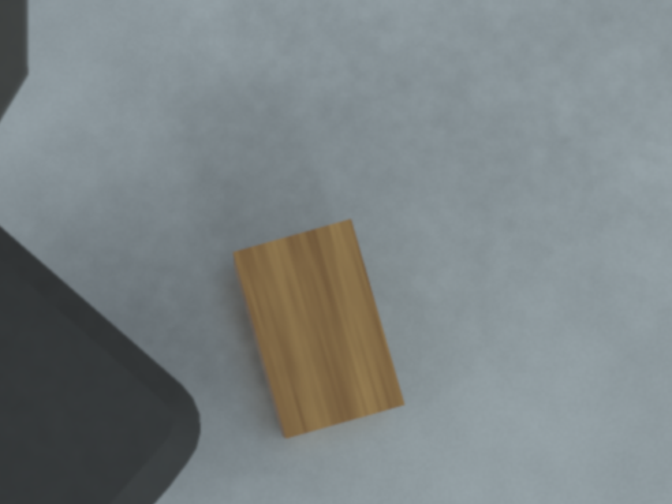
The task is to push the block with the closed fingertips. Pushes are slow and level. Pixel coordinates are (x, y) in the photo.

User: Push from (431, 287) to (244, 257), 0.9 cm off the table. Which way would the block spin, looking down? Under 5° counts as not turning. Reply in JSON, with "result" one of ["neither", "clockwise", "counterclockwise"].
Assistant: {"result": "counterclockwise"}
